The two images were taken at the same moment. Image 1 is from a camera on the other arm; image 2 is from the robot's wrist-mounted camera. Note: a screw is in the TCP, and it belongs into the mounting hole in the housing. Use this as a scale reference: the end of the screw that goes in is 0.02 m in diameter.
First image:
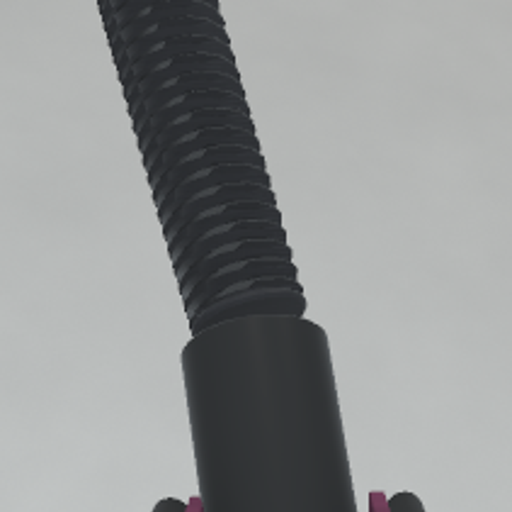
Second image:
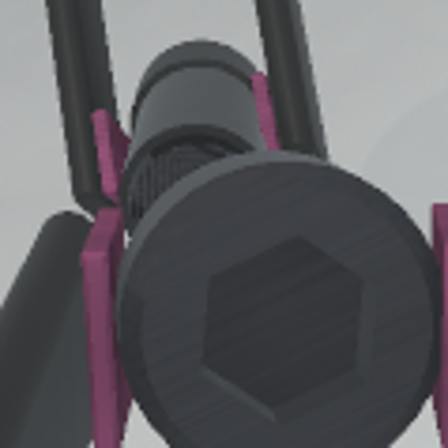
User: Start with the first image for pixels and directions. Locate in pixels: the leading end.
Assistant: (250, 323)

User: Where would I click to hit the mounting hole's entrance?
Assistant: (254, 348)

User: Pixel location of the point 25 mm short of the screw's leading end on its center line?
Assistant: (209, 181)

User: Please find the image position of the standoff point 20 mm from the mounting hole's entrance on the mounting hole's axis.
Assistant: (237, 235)

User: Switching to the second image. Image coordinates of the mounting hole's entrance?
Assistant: (197, 201)

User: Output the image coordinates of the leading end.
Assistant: (197, 208)

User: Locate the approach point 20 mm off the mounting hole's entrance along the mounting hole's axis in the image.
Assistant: (195, 233)

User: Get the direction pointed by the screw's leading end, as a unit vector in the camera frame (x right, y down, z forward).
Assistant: [-0.19, -0.17, 0.97]

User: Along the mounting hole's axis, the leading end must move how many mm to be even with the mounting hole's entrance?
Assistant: 4.3 mm

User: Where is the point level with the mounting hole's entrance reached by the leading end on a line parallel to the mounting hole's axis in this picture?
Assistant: (197, 201)

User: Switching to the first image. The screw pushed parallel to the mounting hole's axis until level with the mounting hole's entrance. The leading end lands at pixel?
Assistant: (254, 348)

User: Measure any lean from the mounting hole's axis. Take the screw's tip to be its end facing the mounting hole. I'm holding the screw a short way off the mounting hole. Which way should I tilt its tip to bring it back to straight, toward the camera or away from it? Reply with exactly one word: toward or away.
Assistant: toward

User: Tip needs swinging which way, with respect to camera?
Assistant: Toward the camera.

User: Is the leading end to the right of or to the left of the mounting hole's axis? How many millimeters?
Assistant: 0.0 mm

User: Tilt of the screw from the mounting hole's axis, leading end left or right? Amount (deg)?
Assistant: 7° right

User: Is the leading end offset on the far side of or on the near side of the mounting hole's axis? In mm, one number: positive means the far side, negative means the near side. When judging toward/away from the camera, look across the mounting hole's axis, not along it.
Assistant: 0.1

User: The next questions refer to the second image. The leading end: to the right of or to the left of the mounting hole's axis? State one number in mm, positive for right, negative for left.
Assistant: 0.0

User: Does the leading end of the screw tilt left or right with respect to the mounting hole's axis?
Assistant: Left

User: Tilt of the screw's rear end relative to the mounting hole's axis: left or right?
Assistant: Right
